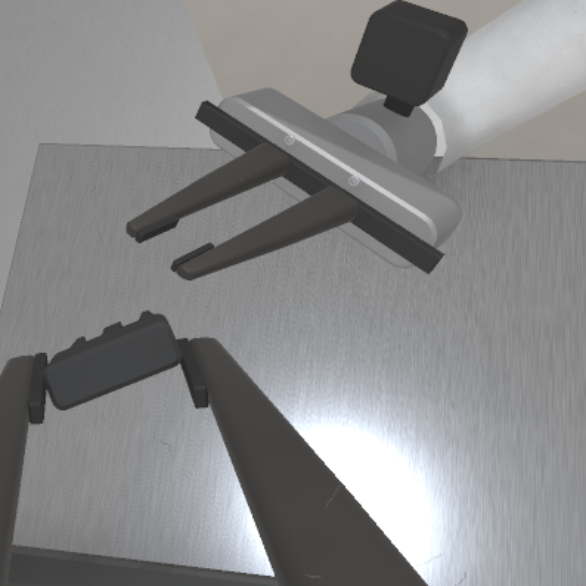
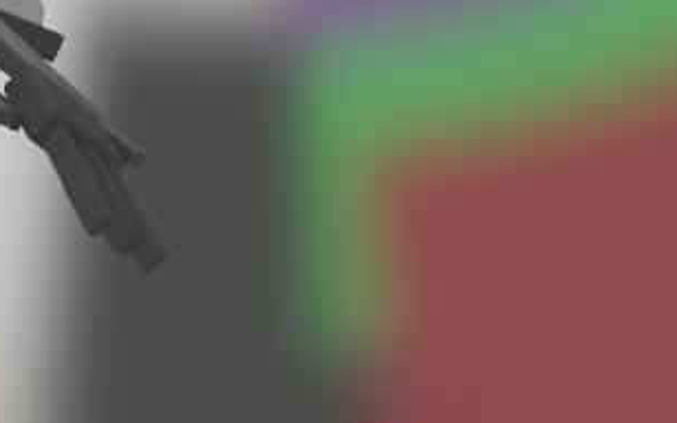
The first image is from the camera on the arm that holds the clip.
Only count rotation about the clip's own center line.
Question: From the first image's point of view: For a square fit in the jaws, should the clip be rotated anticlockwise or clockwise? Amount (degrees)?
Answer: clockwise, 16 deg
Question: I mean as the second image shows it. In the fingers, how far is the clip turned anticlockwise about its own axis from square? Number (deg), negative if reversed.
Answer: -16
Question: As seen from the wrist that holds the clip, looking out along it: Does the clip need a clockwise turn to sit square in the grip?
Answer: yes
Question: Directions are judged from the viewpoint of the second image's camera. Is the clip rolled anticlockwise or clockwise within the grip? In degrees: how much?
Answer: clockwise, 16 deg
